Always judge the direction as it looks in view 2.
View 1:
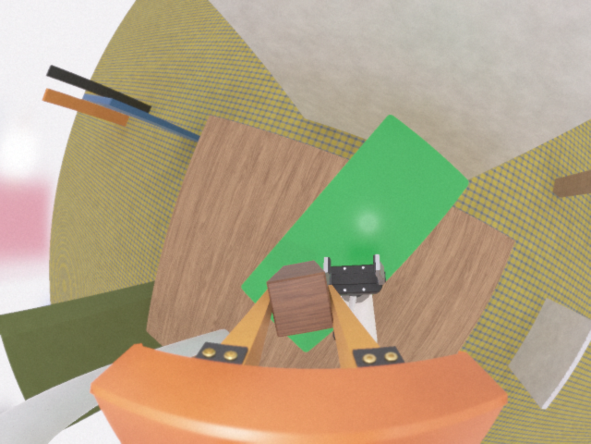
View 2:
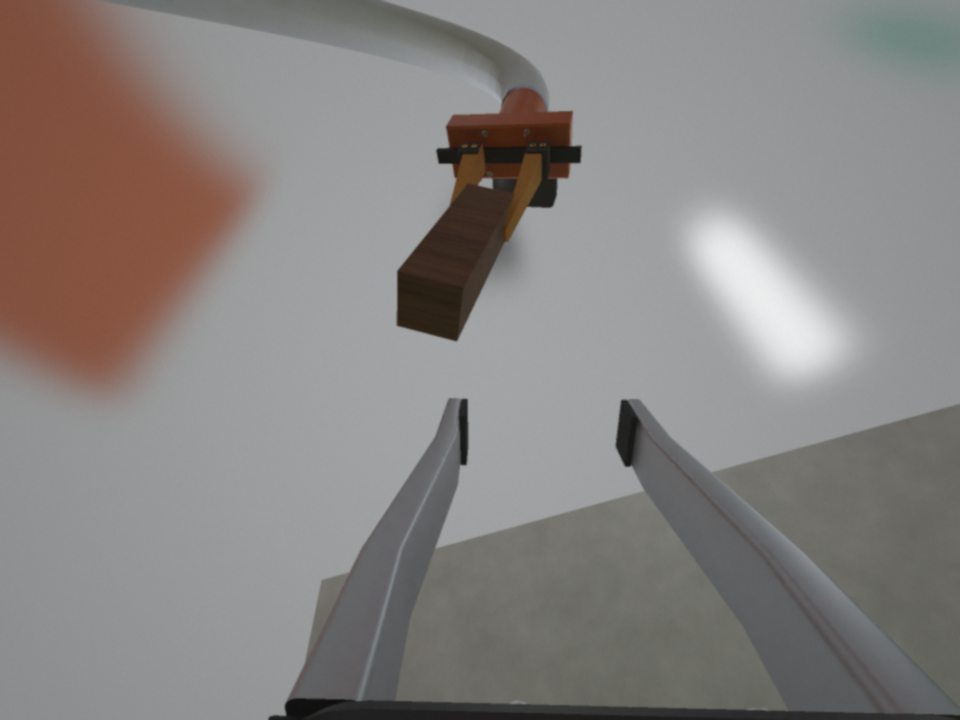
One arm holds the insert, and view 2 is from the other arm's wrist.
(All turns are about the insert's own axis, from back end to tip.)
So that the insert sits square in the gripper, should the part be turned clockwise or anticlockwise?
Anticlockwise
